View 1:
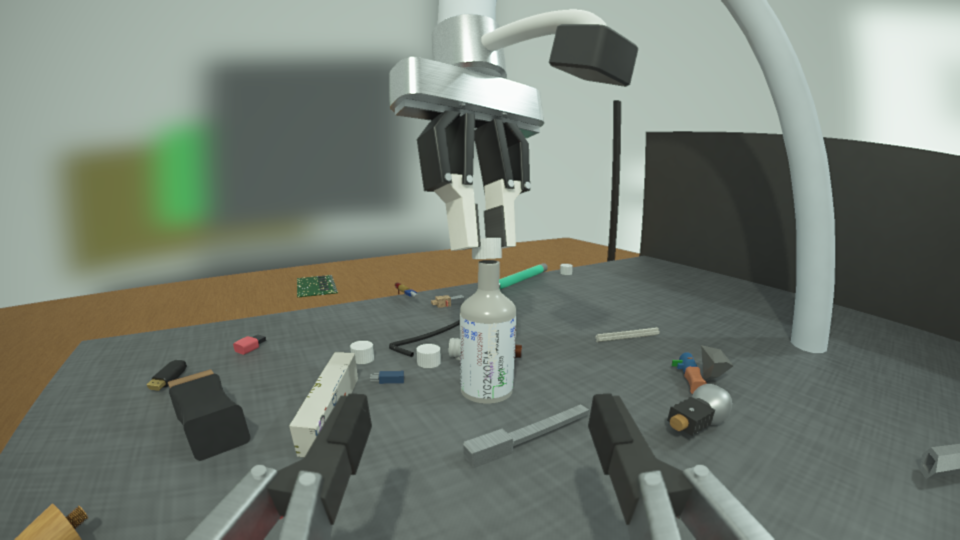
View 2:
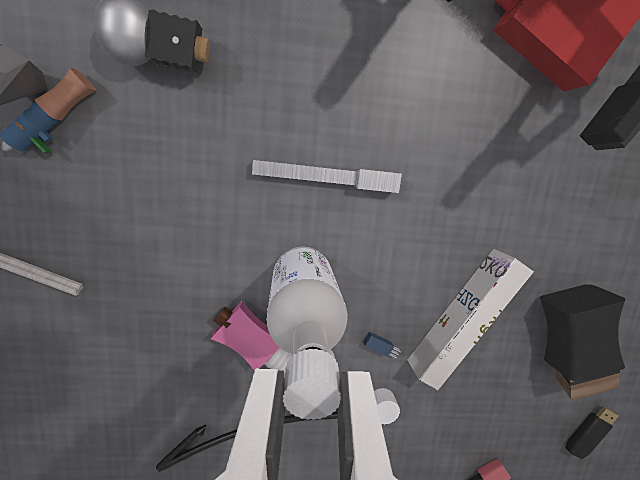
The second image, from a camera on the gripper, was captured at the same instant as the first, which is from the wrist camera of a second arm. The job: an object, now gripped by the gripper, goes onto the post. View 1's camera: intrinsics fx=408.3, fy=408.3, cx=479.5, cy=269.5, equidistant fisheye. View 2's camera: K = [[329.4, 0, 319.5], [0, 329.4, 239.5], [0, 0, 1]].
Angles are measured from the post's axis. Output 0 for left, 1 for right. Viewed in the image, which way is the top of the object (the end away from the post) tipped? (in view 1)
0
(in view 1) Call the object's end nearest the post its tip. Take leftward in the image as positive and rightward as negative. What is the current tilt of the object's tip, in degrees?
-3°
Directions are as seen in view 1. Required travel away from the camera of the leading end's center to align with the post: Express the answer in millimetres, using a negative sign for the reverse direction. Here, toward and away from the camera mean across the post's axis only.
-1.8
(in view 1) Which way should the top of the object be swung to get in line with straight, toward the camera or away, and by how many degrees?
Toward the camera, 11°
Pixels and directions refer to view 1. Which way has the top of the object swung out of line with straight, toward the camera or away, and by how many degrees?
Away from the camera, 11°
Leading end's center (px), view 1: (487, 258)
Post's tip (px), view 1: (488, 262)
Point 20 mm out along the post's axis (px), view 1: (489, 230)
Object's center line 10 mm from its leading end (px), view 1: (486, 242)
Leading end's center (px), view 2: (312, 369)
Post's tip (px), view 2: (312, 360)
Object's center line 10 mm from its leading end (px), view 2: (312, 392)
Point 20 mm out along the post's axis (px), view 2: (316, 399)
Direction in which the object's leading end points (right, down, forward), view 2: [-0.02, -0.41, 0.91]
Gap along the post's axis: 2.0 mm
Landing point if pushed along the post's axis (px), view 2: (311, 366)
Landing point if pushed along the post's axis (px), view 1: (486, 261)
